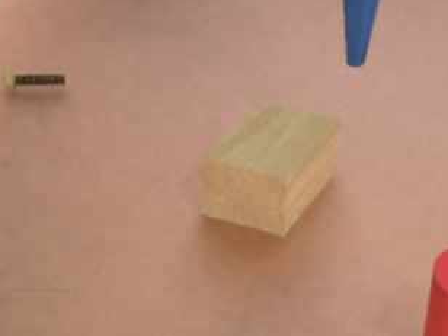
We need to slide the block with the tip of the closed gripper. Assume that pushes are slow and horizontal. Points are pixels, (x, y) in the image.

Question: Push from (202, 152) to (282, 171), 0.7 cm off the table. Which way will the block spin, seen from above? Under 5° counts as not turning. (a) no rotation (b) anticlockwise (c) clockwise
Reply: c
